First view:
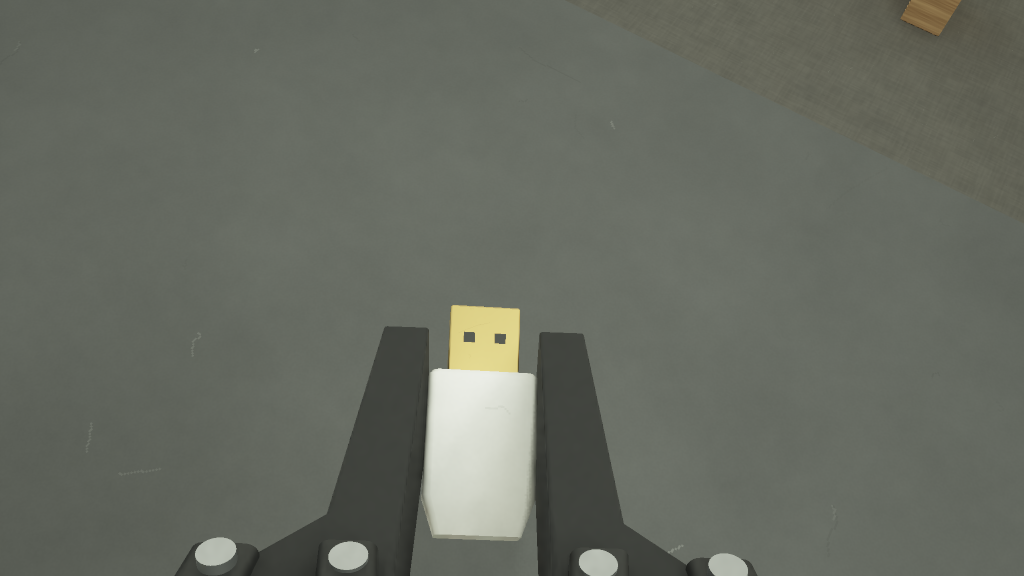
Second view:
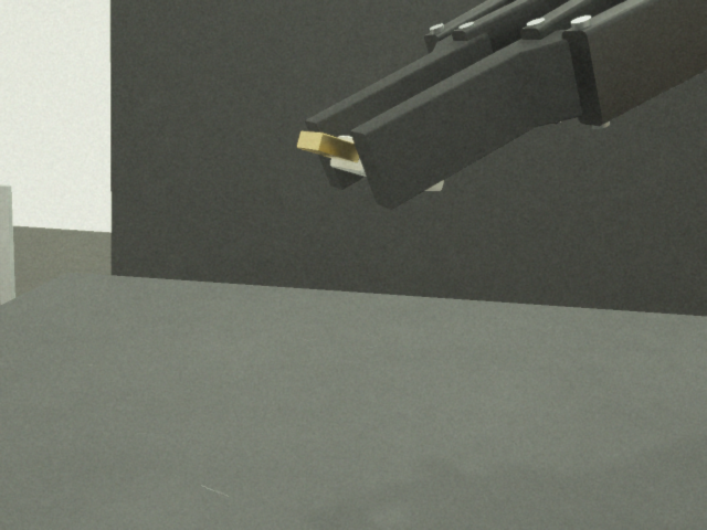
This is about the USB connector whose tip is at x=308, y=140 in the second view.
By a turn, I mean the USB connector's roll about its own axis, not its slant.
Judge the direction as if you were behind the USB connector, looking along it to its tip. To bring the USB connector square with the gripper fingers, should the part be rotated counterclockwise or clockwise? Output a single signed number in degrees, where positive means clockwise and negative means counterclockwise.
-4
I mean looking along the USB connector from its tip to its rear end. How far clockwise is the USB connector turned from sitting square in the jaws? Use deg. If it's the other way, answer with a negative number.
-4
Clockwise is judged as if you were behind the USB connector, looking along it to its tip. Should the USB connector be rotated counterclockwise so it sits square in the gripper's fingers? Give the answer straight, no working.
yes
